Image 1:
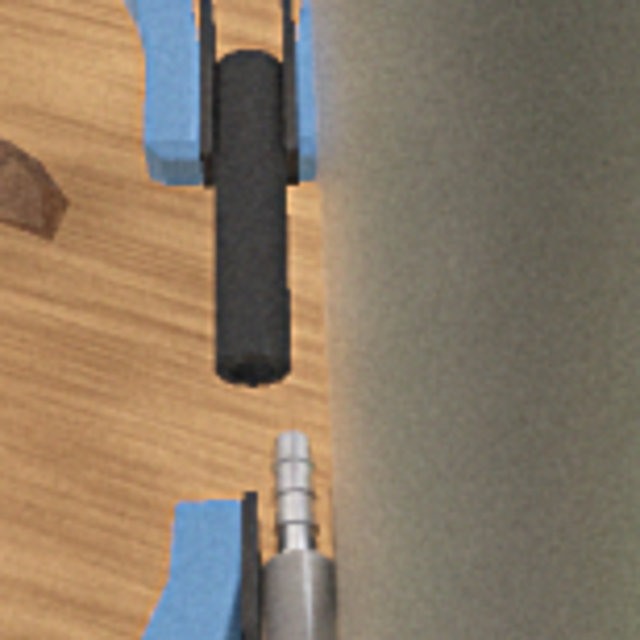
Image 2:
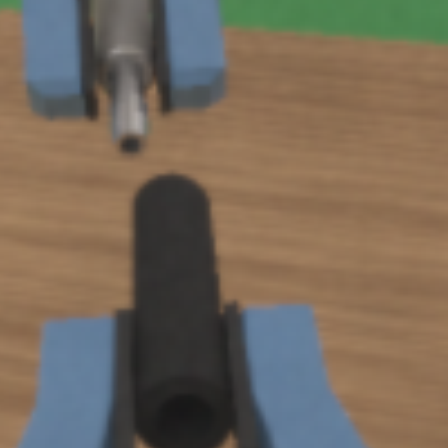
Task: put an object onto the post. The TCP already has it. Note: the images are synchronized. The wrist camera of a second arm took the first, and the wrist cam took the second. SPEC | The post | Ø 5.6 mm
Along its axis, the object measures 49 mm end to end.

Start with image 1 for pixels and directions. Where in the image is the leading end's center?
(252, 371)
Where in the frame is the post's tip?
(291, 441)
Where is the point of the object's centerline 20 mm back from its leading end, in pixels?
(251, 241)
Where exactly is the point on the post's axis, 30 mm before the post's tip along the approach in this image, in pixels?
(282, 262)
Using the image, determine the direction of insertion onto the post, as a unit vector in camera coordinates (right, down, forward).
[0.04, 0.78, -0.63]
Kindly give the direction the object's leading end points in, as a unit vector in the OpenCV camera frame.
[0.03, 0.88, -0.47]
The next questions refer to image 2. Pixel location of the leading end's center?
(171, 208)
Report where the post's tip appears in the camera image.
(131, 145)
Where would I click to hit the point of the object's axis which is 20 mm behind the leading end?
(175, 281)
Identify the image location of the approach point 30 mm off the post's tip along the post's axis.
(140, 285)
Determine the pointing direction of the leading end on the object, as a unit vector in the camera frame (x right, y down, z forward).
[-0.03, -0.41, 0.91]
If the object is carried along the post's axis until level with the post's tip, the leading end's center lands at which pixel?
(165, 153)
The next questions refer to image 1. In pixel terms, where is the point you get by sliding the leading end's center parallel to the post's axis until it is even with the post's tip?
(255, 450)
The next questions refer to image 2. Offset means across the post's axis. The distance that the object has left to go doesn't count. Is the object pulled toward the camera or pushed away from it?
pushed
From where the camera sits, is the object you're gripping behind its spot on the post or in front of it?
Behind
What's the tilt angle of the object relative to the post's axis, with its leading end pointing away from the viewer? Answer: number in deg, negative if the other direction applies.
11.1
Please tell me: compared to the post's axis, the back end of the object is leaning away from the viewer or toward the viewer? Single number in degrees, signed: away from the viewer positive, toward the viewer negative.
-11.1
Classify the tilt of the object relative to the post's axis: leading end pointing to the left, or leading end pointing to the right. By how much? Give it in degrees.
1.1 degrees right
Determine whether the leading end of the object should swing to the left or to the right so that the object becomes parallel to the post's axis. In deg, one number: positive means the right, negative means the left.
-1.1
